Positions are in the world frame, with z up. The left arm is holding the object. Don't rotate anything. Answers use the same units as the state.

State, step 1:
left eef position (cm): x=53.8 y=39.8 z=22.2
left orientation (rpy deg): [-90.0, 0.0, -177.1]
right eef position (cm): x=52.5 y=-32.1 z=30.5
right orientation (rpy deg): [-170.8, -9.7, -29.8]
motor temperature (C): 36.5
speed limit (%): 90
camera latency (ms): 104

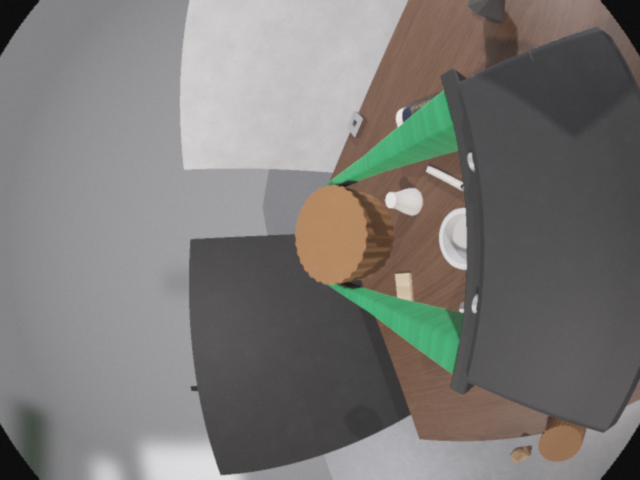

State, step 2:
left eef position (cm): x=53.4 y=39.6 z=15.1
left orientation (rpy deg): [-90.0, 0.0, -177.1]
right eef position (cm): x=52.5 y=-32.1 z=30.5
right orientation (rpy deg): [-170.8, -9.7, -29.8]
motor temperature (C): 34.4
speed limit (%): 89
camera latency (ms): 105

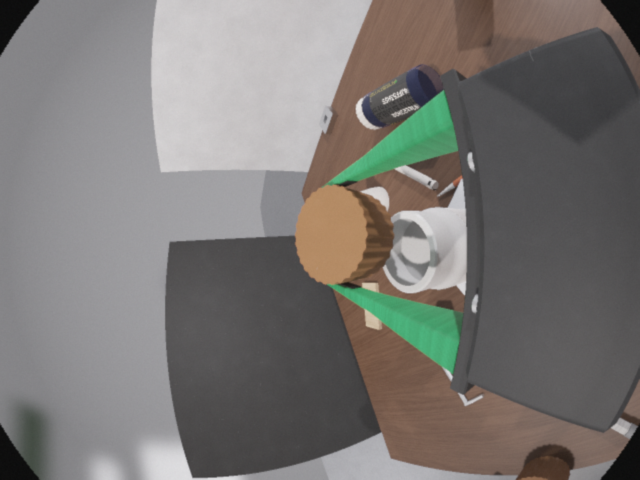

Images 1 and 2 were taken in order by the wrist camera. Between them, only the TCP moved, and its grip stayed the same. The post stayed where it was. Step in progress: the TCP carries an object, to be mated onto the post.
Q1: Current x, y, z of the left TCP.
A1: x=53.4 y=39.6 z=15.1
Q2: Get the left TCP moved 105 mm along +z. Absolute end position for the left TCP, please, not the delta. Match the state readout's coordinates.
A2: x=53.4 y=39.6 z=25.6
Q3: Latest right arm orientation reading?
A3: [-170.8, -9.7, -29.8]
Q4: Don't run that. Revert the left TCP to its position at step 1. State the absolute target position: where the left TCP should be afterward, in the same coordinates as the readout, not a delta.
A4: x=53.8 y=39.8 z=22.2
